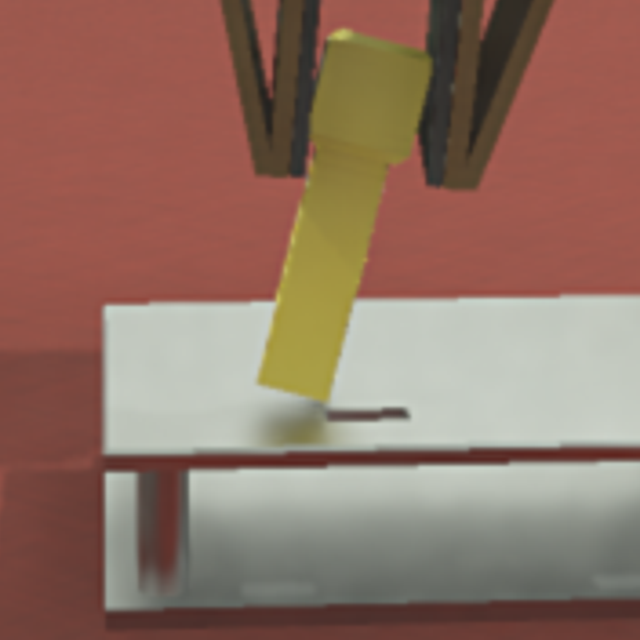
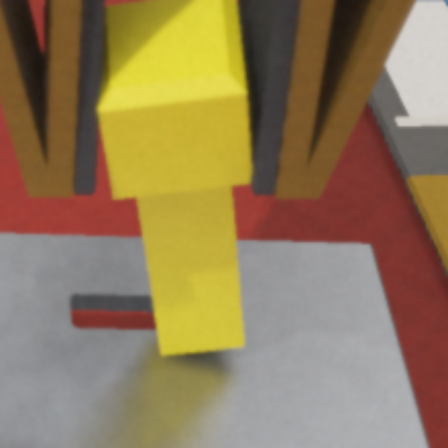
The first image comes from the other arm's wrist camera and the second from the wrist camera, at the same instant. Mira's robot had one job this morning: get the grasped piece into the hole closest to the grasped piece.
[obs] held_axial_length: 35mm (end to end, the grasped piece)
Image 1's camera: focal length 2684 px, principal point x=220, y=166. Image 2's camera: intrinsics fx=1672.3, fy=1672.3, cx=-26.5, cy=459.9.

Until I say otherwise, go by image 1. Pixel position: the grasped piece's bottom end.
x=292, y=392
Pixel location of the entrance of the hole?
x=367, y=414
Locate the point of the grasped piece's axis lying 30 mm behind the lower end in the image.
x=368, y=89
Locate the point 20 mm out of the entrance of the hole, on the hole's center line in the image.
x=368, y=208
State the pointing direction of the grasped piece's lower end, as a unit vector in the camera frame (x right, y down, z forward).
[-0.24, 0.97, 0.03]
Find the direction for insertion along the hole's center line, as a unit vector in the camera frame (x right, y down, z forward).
[0.01, 0.98, 0.18]
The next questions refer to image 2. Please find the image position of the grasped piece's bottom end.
x=201, y=334
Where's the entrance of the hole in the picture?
x=115, y=311
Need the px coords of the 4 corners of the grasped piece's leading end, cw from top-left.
x=159, y=323, x=241, y=314, x=244, y=346, x=161, y=355
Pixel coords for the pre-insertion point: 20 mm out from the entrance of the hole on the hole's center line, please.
x=150, y=129
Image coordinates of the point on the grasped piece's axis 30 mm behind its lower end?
x=172, y=88
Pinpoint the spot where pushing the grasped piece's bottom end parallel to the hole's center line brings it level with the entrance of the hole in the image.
x=198, y=345
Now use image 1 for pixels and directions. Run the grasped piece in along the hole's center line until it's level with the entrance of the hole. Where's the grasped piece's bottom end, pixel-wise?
x=292, y=405
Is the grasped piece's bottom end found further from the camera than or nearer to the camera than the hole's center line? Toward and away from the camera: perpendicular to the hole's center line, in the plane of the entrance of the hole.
further
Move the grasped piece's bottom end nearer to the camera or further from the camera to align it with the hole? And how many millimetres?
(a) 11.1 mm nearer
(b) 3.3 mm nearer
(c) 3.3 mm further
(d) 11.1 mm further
b
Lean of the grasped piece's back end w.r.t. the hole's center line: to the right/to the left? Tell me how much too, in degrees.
right, 14.1°
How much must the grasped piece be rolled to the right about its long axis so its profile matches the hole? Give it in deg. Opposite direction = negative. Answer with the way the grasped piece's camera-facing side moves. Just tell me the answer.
2.9
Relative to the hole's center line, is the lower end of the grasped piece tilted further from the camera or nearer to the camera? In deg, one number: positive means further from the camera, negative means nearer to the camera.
-9.6
